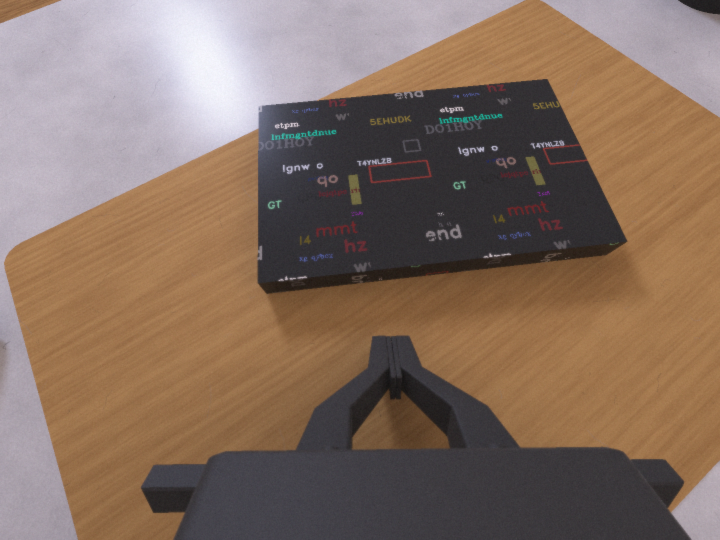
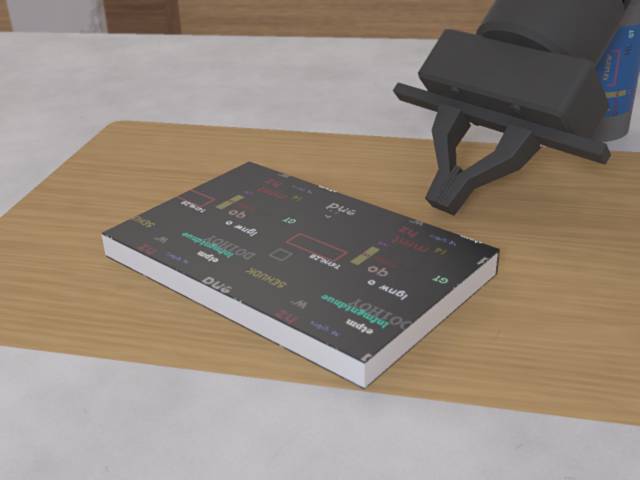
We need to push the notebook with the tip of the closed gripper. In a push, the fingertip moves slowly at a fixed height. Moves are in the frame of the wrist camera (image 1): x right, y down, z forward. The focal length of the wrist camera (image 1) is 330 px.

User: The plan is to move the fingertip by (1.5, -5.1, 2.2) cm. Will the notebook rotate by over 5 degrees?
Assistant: No

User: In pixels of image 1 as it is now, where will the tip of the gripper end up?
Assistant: (419, 215)
